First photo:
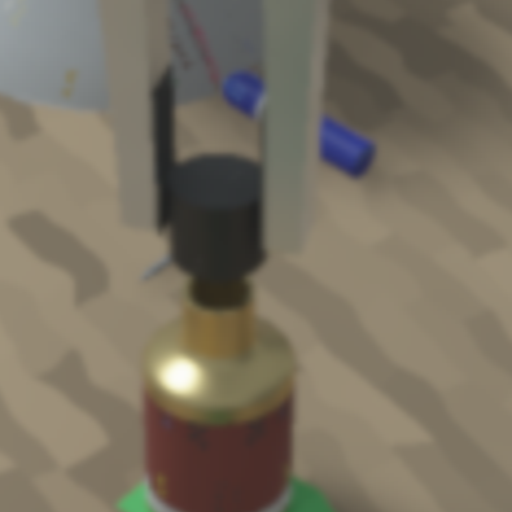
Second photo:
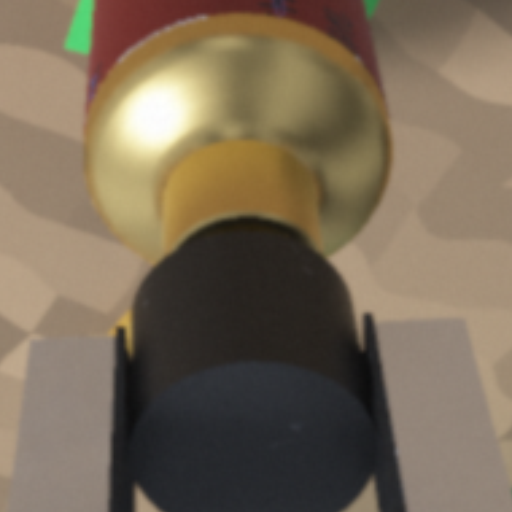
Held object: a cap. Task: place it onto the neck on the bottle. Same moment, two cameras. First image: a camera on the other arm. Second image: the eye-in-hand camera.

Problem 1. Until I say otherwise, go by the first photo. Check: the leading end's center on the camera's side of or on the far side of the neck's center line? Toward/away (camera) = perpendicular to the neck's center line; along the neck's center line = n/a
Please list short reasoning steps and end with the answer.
The first photo: leading end at [218, 253], neck at [218, 289]
The second photo: leading end at [241, 318], neck at [244, 276]
Let g be the gap along the axis, d the offset away from the first photo's camera, and s the offset to the right in the first photo
s ≈ -0.1 mm
In the first photo it looks 6.6 mm out along the axis: 0.79 g + 0.61 d = 6.6
In the second photo it looks 3.4 mm out along the axis: 0.64 g - 0.74 d - 0.21 s = 3.4
Solving: g = 7.1 mm, d = 1.6 mm
Answer: Far side
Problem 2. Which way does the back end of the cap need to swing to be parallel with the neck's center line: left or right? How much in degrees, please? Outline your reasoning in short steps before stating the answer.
Leading end at [218, 253]
10 mm back along its center line: [218, 207]
If it were straight, that would be at [217, 208]
The difference has a component of 1.2 px right
At about 5.5 px/mm, that's 1.2 / 5.5 = 0.2 mm
Its back end leans asin(0.2 / 10) = 1° that way, so its leading end points left
Answer: Left, 1°
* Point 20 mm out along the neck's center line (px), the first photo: [217, 200]
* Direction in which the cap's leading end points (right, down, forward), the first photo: [0.09, 0.78, 0.62]
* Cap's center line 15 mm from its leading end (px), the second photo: [251, 444]
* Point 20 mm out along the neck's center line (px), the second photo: [255, 442]
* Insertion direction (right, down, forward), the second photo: [0.06, -0.58, 0.81]
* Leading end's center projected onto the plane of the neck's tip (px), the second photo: [237, 263]
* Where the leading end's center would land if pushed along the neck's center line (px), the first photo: [218, 283]
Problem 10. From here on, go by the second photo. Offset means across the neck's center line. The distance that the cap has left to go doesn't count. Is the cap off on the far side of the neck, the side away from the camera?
No
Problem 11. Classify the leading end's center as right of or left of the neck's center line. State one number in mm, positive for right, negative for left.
-0.5
